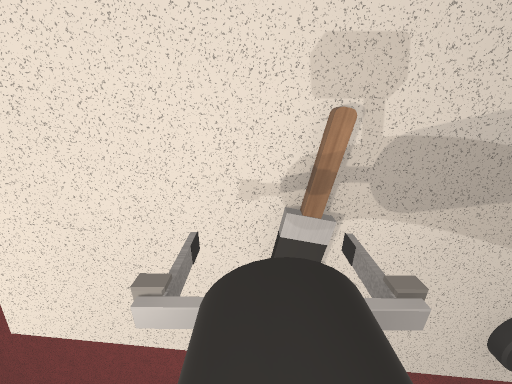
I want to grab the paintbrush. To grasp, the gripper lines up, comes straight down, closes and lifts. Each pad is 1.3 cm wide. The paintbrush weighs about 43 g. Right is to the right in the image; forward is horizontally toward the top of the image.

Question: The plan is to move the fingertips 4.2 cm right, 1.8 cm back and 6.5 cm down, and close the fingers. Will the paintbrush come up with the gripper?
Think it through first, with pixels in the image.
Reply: Open fingertips: (261, 217) and (357, 218)
Their height above the table: 0.7 cm
Way in: clear.
The fingers overlap it by 0.6 cm from their tips.
Width at the pads: 4.9 cm
Once gripped, the pads press on it about 5° from head-on.
Weight: about 43 g
Center of mass: (309, 217), 0.1 cm horizontally from the middle of where it's gripped
The pads can hold that.
Answer: Yes.

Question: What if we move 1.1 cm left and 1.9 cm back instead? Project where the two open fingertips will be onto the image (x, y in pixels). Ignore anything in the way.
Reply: (185, 264) and (322, 266)

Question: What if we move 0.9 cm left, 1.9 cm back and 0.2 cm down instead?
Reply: (188, 262) and (323, 263)
